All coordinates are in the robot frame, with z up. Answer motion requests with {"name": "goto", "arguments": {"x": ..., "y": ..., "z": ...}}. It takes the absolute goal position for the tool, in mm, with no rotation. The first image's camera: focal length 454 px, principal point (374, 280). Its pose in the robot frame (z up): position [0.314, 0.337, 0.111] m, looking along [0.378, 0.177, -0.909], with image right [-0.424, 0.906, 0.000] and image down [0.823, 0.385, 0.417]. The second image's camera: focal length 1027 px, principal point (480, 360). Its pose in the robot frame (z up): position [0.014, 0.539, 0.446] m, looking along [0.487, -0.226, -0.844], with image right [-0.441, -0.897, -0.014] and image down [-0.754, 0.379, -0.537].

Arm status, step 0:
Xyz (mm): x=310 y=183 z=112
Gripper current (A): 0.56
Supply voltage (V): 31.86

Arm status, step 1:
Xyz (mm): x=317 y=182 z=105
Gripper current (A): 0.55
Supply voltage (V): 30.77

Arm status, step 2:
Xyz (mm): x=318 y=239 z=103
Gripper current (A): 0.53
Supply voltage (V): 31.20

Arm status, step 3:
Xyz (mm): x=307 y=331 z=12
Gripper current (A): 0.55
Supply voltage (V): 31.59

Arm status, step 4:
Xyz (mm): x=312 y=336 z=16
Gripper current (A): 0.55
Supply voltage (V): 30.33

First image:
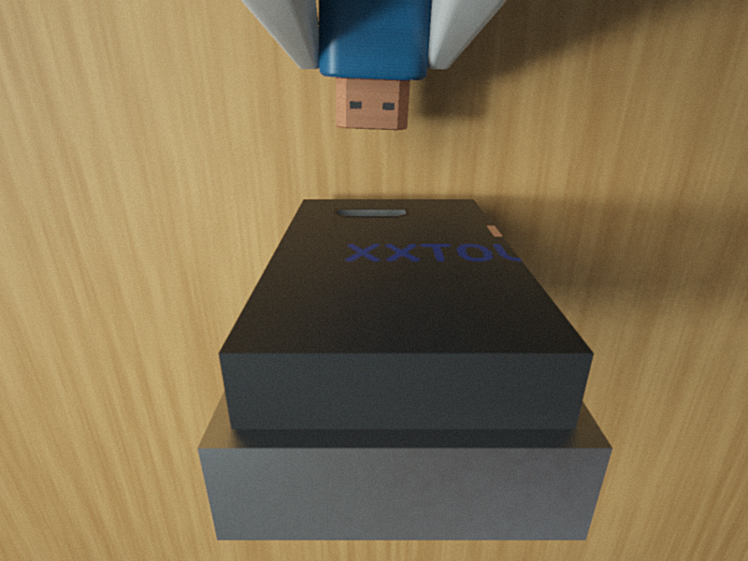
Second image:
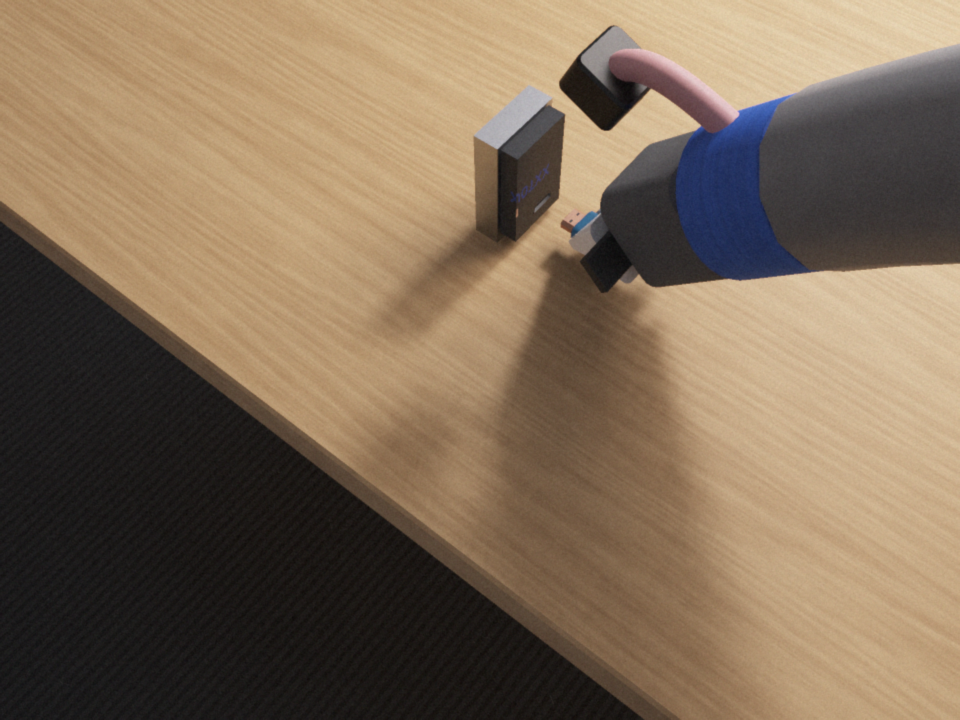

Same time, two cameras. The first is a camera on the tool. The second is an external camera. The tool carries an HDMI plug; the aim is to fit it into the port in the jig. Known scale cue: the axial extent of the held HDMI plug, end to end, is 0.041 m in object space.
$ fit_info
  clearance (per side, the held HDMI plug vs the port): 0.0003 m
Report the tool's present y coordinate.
336 mm

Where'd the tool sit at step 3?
x=307 y=331 z=12

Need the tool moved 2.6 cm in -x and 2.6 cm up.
{"name": "goto", "arguments": {"x": 286, "y": 336, "z": 42}}
